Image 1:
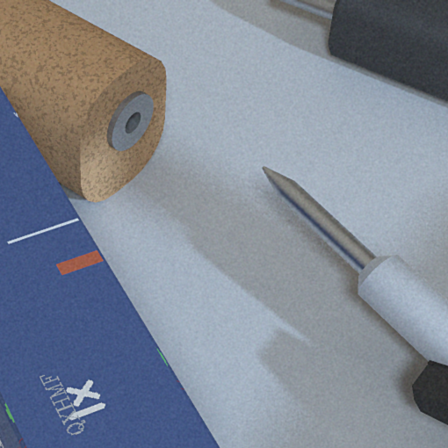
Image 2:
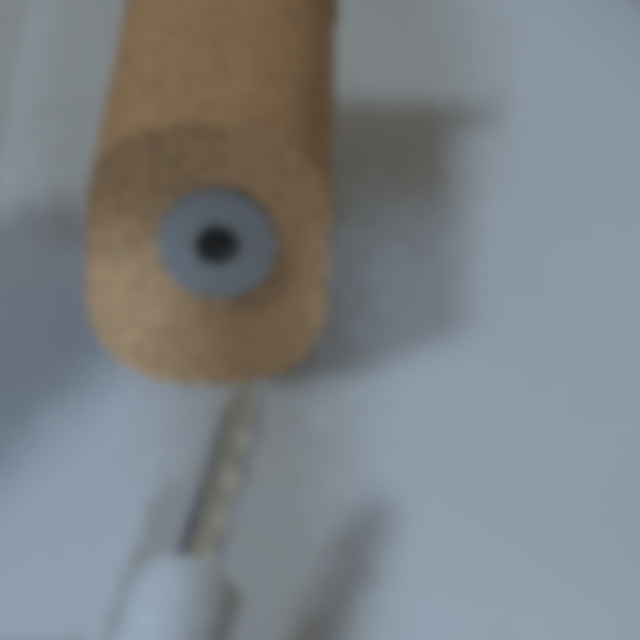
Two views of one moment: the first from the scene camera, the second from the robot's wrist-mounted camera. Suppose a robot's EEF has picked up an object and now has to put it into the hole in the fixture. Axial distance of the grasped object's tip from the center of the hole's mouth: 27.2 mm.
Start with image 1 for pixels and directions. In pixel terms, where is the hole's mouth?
(133, 122)

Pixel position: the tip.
(263, 167)

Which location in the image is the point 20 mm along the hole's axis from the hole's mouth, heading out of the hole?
(214, 170)

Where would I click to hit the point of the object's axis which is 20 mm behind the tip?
(340, 239)

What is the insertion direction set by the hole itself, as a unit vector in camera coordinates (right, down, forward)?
[-0.72, -0.50, 0.49]

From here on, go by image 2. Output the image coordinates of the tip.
(256, 375)

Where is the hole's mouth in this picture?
(216, 245)

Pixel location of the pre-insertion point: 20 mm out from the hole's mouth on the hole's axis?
(206, 347)

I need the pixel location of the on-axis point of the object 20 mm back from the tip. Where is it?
(210, 521)

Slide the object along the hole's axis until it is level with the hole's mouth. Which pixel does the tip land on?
(267, 233)

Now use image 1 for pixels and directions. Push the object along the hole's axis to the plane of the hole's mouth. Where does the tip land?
(150, 103)

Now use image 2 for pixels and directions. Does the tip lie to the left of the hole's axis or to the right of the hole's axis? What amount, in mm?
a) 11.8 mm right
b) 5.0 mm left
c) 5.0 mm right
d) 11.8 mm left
c

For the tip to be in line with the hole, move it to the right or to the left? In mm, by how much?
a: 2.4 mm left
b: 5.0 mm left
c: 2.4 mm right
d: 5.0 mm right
b

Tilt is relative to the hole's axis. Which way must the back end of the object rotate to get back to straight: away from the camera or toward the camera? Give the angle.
Toward the camera, 9°

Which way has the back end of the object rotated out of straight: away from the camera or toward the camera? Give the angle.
Away from the camera, 9°

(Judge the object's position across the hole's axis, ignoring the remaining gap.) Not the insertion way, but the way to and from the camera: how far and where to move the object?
1.9 mm farther from the camera

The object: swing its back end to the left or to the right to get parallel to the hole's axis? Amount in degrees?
9° right

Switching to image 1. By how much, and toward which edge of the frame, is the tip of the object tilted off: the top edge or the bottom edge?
12° toward the top edge

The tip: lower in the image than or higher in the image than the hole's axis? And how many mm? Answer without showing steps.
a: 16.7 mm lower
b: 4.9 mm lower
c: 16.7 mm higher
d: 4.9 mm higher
d
